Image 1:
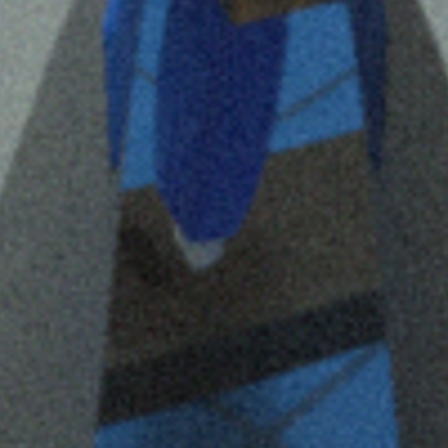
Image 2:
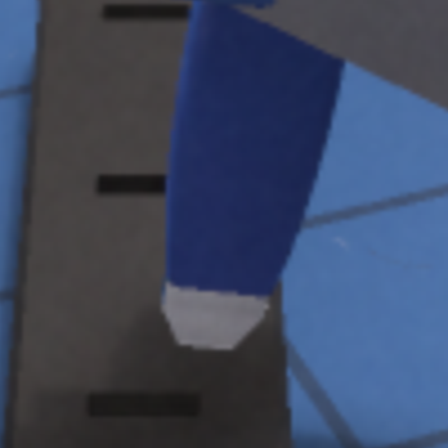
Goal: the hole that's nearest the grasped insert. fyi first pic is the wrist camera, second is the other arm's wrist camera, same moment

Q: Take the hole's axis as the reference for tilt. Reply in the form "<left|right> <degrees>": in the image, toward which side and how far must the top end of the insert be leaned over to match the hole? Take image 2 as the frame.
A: left 9

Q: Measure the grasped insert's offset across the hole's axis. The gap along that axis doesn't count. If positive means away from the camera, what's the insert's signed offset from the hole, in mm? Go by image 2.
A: +3 mm

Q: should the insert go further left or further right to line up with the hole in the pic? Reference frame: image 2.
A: further left

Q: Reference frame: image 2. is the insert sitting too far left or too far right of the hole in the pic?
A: too far right

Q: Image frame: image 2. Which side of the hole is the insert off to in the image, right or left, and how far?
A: Right, 5 mm
